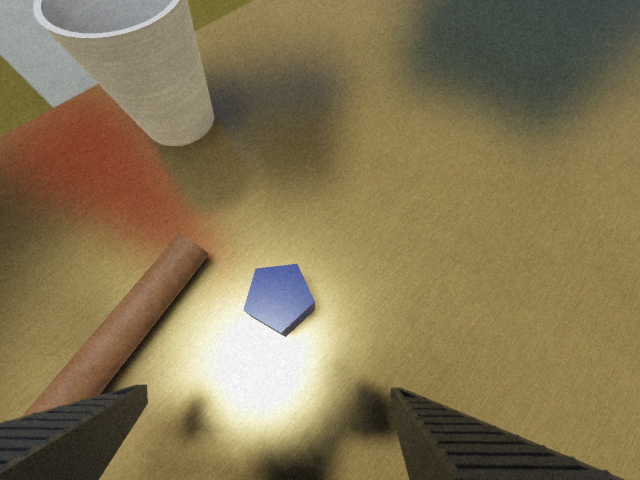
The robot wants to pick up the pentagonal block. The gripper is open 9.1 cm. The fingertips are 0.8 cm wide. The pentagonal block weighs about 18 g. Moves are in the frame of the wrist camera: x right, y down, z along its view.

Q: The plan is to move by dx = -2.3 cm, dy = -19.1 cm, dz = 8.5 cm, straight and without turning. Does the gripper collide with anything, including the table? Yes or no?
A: Yes

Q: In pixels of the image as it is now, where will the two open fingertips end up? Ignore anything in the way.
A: (189, 40) and (325, 42)

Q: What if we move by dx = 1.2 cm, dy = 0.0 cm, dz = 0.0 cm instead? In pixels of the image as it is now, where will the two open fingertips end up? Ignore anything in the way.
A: (180, 394) and (423, 396)

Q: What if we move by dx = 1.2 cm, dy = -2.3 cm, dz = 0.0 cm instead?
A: (178, 333) and (421, 336)
